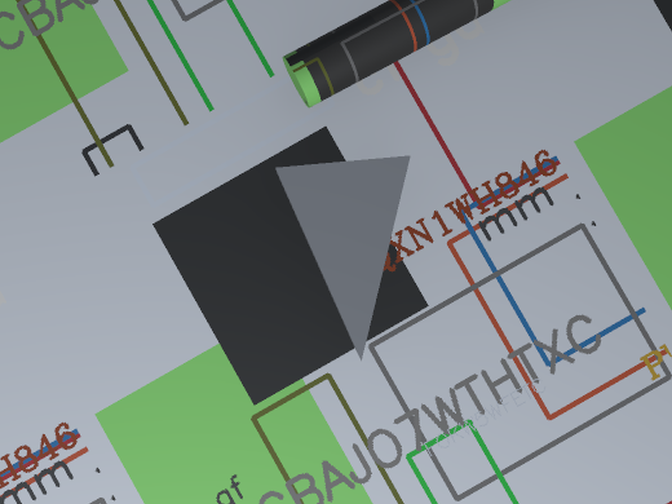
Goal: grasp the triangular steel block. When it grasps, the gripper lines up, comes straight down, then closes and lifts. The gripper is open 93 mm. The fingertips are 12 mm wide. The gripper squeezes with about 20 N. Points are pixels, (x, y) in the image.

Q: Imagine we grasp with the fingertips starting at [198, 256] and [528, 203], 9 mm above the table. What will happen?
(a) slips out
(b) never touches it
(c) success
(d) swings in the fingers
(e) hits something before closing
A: c
